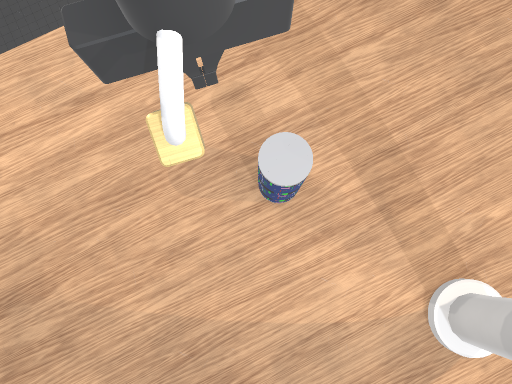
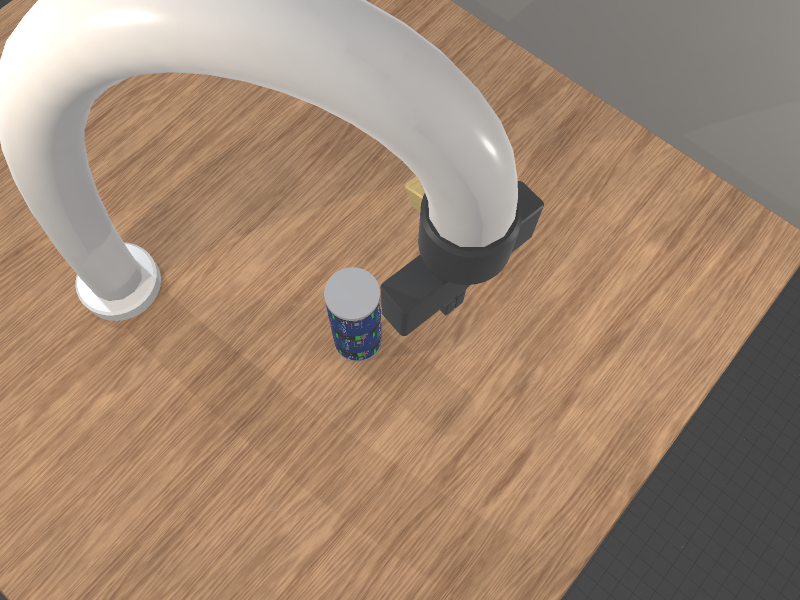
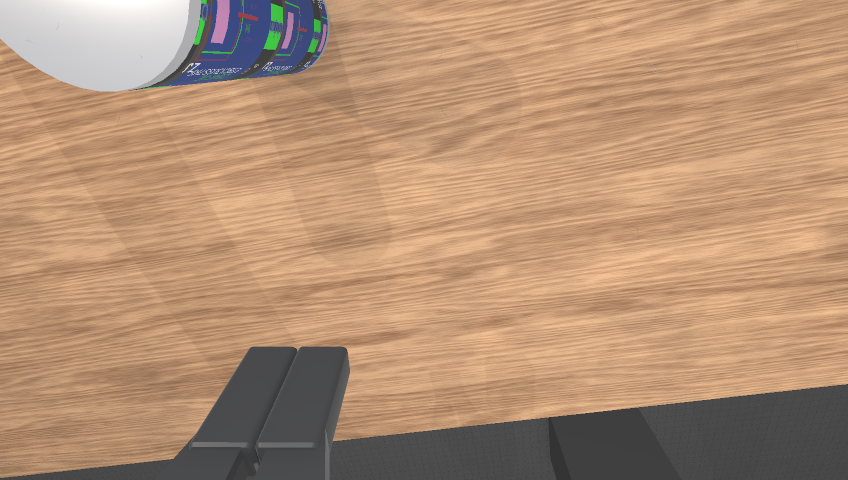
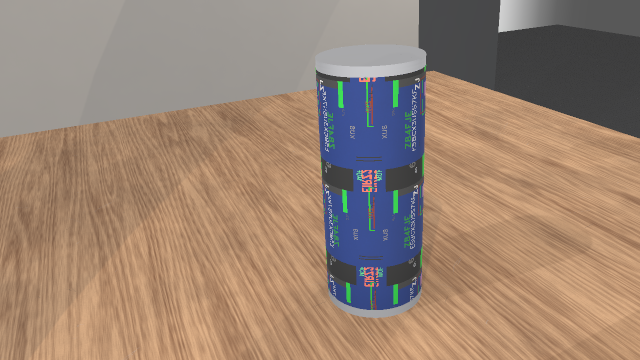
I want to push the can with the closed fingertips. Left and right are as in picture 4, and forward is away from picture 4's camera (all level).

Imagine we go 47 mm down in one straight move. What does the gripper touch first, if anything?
Nothing
